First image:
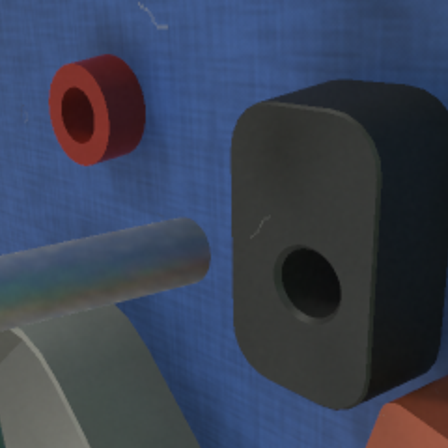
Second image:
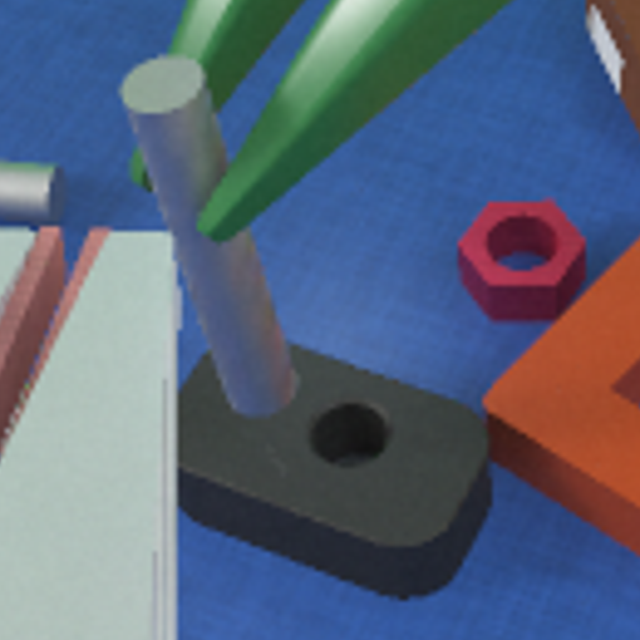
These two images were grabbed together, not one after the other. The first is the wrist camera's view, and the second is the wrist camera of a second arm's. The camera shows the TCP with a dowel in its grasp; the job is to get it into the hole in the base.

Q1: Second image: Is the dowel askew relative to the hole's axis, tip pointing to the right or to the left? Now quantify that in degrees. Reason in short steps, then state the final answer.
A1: Tip at x=262, y=388
50 mm back along its center line: x=182, y=147
If it were straight, that would be at x=218, y=156
The difference has a component of 35.1 px to the left
At about 7.65 px/mm, that's 35.1 / 7.65 = 4.6 mm
Its tail end leans asin(4.6 / 50) = 5° that way, so its tip points to the right
Answer: 5° right

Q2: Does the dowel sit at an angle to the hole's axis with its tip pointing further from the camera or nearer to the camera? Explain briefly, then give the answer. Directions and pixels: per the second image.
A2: If it were straight, the dowel would be seen about 37° from end-on
It's seen about 41° from end-on
Its tail end leans 41 - 37 = 4° further from the camera, so its tip points nearer to the camera
Answer: Nearer

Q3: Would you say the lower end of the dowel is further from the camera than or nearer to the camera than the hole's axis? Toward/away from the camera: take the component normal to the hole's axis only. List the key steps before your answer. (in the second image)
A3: The second image: tip at x=262, y=388, hole at x=350, y=431
The first image: tip at x=186, y=250, hole at x=306, y=285
Let g be the gap along the axis, d the offset away from the second image's camera, and s the offset to the right in the second image
s ≈ -12.2 mm
In the second image it looks 8.1 mm out along the axis: 0.58 g + 0.81 d + 0.03 s = 8.1
In the first image it looks 13.7 mm out along the axis: 0.74 g - 0.67 d - 0.01 s = 13.7
Solving: g = 16.9 mm, d = -1.6 mm
Answer: Nearer
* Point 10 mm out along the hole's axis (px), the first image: x=258, y=304
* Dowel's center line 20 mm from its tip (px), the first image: x=81, y=274
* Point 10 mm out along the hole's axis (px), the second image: x=344, y=393
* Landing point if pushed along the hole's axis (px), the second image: x=274, y=452
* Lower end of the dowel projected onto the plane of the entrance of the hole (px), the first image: x=266, y=221

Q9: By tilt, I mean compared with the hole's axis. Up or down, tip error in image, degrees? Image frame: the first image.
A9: Down 5°

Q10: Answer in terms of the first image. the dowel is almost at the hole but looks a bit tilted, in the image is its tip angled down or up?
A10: its tip is angled down.
